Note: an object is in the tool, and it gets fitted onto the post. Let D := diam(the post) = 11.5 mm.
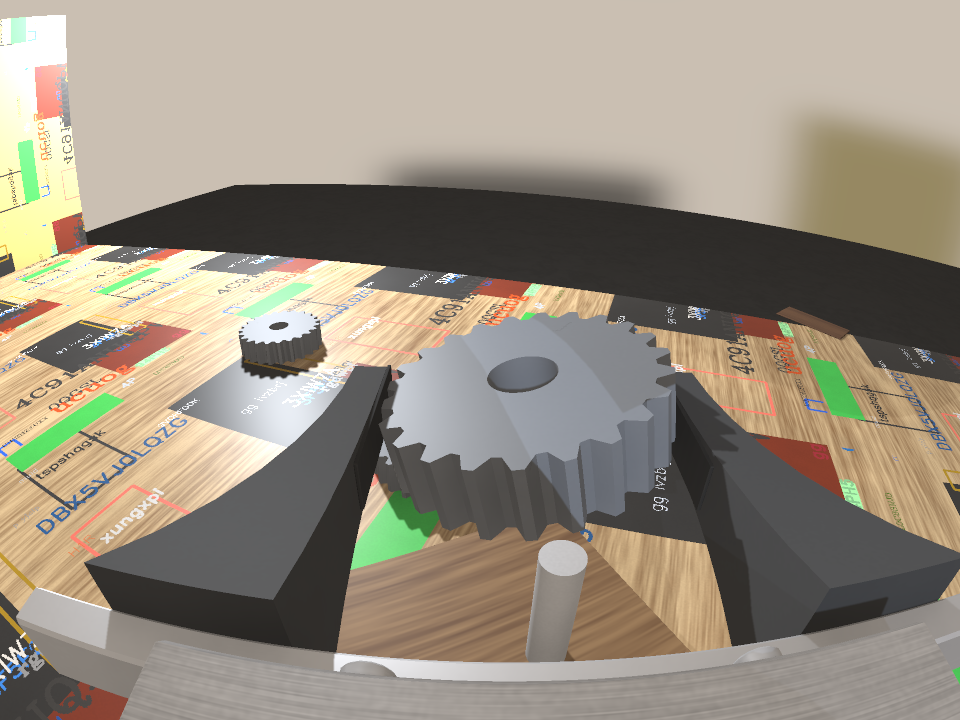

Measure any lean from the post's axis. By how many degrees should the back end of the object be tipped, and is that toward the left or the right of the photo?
11°, toward the right.

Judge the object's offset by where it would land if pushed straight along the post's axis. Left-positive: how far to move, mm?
-8.9 mm

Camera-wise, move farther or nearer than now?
Farther

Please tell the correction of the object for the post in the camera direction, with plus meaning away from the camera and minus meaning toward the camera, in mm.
+4.0 mm

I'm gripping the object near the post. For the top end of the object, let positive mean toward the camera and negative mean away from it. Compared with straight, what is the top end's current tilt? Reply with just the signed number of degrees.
2
